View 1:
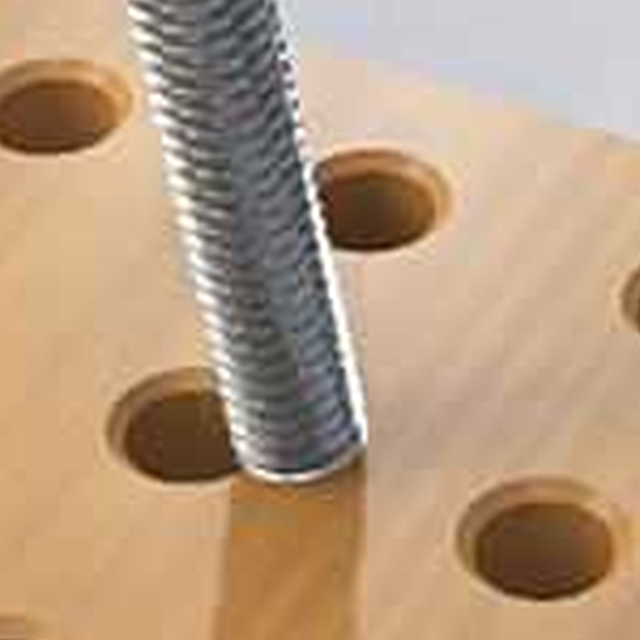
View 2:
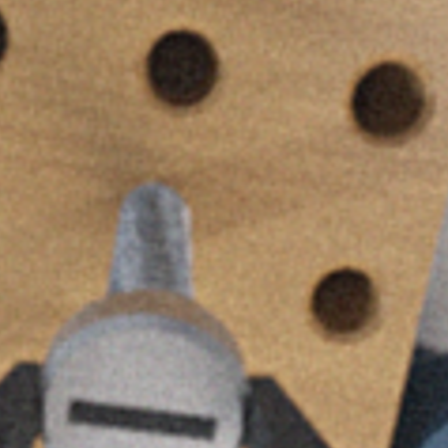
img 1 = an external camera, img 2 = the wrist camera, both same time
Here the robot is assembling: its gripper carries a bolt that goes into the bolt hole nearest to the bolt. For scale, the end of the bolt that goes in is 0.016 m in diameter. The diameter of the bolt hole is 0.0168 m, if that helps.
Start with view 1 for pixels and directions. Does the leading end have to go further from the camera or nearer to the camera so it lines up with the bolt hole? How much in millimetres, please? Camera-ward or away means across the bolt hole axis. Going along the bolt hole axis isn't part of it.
further, 6.0 mm
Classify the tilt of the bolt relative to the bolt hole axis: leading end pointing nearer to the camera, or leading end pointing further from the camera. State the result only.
nearer
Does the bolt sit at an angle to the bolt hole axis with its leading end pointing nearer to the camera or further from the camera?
nearer
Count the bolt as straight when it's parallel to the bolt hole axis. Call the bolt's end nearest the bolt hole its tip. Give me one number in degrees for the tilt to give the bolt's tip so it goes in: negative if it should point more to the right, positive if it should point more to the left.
+6°
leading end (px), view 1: (301, 443)
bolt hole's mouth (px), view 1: (192, 425)
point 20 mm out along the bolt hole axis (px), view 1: (179, 296)
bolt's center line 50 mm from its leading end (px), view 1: (223, 96)
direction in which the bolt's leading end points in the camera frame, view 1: [0.12, 0.73, 0.67]
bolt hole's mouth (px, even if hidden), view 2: (152, 275)
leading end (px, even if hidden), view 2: (154, 216)
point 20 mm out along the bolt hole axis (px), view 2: (151, 298)
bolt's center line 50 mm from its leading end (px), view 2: (149, 301)
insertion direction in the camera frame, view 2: [-0.01, -0.33, 0.94]
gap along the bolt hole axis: 1.1 mm
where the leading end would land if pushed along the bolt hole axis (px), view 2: (154, 216)
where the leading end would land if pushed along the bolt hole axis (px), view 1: (301, 450)
